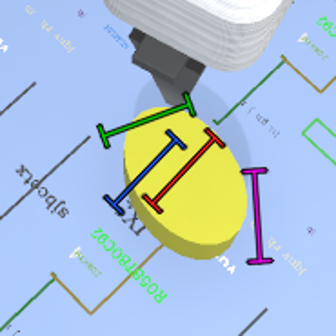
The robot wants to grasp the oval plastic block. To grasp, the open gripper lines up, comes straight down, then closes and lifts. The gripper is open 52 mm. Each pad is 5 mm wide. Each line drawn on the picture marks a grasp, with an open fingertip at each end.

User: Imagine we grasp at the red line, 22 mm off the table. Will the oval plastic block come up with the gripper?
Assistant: No
